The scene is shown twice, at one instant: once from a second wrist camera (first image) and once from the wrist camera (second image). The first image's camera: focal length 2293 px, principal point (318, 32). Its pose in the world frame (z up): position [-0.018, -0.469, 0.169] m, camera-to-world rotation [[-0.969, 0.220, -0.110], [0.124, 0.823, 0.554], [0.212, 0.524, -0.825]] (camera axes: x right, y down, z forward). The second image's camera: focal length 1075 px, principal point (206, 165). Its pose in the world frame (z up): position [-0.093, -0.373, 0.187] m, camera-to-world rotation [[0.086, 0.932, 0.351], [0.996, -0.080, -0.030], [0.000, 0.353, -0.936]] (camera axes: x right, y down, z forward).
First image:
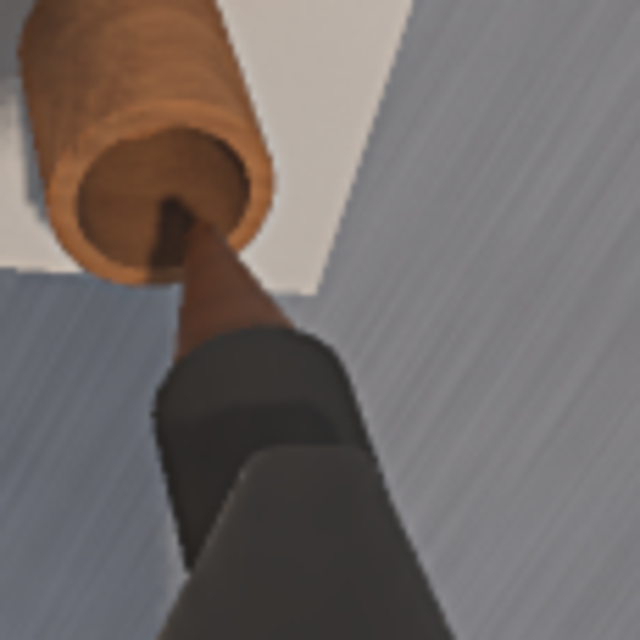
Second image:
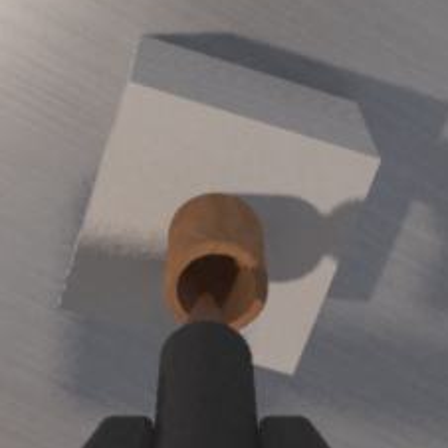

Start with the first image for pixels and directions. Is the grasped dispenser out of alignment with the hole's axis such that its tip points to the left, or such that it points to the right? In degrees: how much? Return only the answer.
0.0°

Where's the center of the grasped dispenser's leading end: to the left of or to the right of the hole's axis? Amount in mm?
1.8 mm right

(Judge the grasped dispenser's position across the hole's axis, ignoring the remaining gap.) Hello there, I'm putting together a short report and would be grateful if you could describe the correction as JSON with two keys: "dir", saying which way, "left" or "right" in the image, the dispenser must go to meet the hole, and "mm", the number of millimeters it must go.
{"dir": "left", "mm": 1.8}

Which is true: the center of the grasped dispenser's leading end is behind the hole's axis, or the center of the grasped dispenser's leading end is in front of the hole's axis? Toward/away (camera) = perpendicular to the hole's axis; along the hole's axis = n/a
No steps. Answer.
in front

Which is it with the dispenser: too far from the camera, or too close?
Too close to the camera, 1.2 mm.

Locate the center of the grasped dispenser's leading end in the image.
(202, 232)

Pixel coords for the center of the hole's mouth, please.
(163, 199)

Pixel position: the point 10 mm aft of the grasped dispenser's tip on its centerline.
(231, 333)

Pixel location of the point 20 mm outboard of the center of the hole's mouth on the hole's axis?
(217, 399)

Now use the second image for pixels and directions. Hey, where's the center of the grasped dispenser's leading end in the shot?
(206, 299)

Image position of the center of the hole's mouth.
(216, 289)

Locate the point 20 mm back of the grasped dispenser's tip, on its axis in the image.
(206, 377)

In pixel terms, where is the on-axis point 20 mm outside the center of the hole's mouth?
(217, 362)

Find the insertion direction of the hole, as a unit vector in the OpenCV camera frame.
[0.00, -0.35, 0.94]

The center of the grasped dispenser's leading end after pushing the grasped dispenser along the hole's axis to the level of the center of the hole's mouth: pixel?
(206, 279)

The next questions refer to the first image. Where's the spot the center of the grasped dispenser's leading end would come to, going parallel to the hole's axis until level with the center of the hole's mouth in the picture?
(186, 177)

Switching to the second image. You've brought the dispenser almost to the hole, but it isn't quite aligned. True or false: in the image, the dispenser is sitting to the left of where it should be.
True

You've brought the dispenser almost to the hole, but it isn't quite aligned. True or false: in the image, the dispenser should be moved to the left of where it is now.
False

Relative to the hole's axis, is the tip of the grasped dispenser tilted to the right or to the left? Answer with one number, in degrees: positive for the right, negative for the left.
0.0
